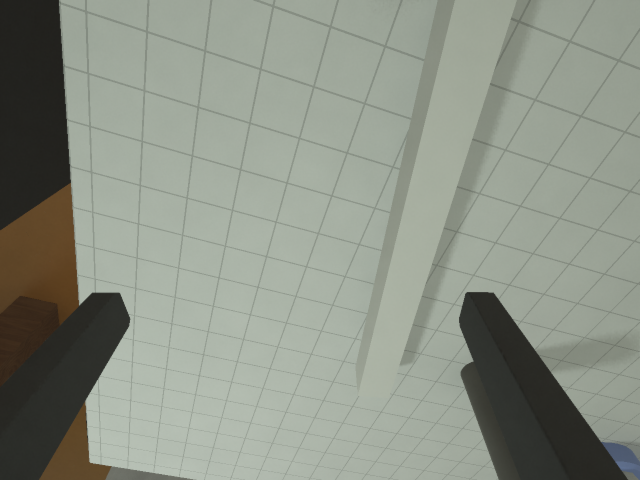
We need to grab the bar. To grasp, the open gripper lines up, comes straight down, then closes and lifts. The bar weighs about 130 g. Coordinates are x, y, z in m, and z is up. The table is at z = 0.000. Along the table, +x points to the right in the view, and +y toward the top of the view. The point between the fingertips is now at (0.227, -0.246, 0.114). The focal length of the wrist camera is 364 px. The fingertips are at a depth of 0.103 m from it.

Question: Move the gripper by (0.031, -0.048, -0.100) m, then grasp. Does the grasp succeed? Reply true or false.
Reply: true

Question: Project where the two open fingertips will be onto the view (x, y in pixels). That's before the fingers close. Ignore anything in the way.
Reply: (281, 249) and (444, 249)

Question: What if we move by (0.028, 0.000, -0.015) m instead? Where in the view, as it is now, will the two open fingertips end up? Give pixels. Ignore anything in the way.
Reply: (233, 275) and (536, 274)

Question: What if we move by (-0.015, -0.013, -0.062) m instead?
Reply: (164, 232) and (376, 231)

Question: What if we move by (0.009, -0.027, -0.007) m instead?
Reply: (184, 353) and (466, 354)

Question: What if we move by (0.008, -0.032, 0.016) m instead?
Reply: (157, 424) and (483, 426)

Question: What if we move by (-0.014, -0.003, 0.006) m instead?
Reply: (68, 328) and (414, 329)

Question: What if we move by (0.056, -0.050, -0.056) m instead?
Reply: (322, 305) and (519, 305)
